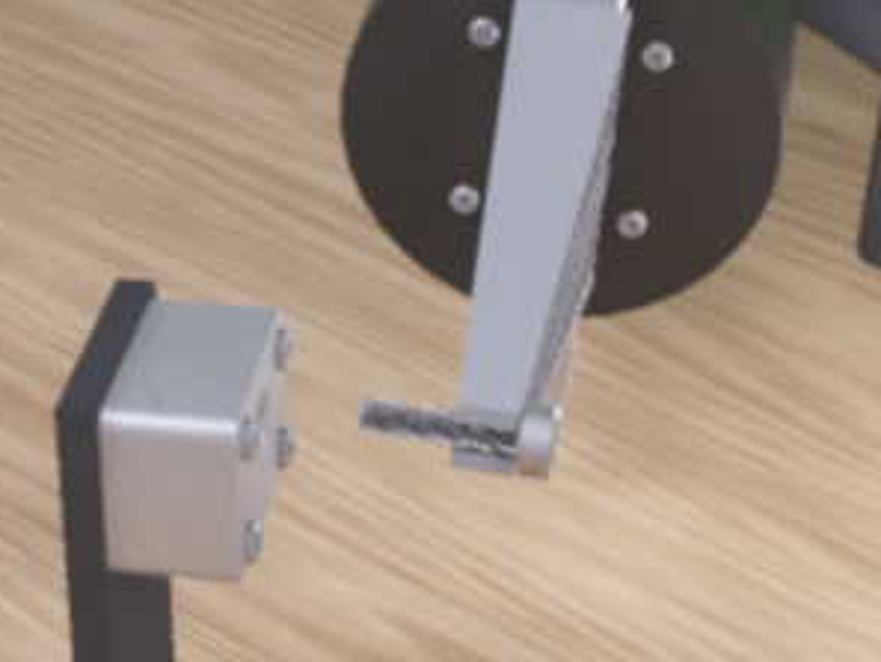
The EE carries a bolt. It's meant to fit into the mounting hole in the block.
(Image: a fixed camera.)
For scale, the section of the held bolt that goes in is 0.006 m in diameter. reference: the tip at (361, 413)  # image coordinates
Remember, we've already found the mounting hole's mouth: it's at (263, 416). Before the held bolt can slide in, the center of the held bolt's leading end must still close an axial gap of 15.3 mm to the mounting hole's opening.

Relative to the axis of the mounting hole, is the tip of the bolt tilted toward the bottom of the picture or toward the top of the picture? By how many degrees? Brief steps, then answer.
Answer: Tip at (361, 413)
20 mm back along its center line: (490, 434)
If it were straight, that would be at (491, 424)
The difference has a component of 9.7 px toward the bottom of the picture
At about 6.56 px/mm, that's 9.7 / 6.56 = 1.5 mm
Its back end leans asin(1.5 / 20) = 4° that way, so its tip points toward the top of the picture
So: up, 4°
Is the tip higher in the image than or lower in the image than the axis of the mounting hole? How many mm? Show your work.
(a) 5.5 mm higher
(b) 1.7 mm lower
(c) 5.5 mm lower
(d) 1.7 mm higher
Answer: Tip at (361, 413), mounting hole at (263, 416)
Gap along the axis ≈ 15.3 mm
Pushed straight in, it lands at (263, 405)
Its miss has a component of 11.0 px toward the top of the picture
Scale that way ≈ 6.46 px/mm
Offset = 11.0 / 6.46 = 1.7 mm
So: d
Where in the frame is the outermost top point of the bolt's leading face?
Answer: (364, 395)
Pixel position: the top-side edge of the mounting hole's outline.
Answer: (265, 393)
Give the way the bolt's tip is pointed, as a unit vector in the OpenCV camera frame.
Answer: [-0.98, -0.16, 0.15]
